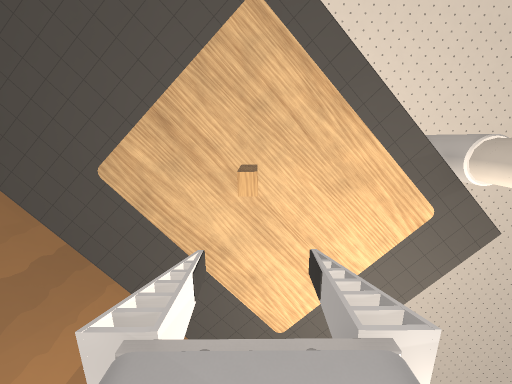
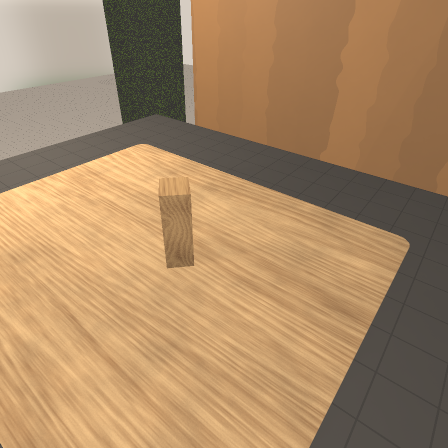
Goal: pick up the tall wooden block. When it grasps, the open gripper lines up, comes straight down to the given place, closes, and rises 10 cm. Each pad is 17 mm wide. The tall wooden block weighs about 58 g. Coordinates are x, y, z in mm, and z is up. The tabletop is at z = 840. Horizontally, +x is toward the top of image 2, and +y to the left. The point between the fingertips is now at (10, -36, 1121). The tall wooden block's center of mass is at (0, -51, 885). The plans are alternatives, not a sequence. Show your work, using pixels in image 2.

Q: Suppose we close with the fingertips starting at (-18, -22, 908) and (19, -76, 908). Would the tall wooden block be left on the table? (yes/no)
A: Open fingertips: (143, 215) and (201, 196)
Their height above the table: 68 mm
Way in: clear.
The fingers overlap it by 22 mm from their tips.
Width at the pads: 39 mm
Once gripped, the pads press on it head-on.
Weight: about 58 g
Center of mass: (177, 223), 1 mm horizontally from the middle of where it's gripped
The pads can hold that.
Answer: no

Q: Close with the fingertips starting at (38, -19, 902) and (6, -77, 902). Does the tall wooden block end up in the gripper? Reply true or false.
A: Open fingertips: (151, 191) and (201, 207)
Their height above the table: 62 mm
Way in: clear.
The fingers overlap it by 28 mm from their tips.
They meet a corner or a slope.
That's too steep for friction to hold.
Answer: false

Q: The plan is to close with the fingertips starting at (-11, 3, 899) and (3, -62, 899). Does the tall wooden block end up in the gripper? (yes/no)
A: Open fingertips: (121, 217) and (187, 211)
Their height above the table: 59 mm
Way in: a finger hits the tall wooden block at (185, 181).
Answer: no

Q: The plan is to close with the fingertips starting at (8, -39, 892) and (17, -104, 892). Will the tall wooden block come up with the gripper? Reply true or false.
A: Open fingertips: (166, 214) and (227, 210)
Their height above the table: 52 mm
Way in: a finger hits the tall wooden block at (162, 186).
Answer: false
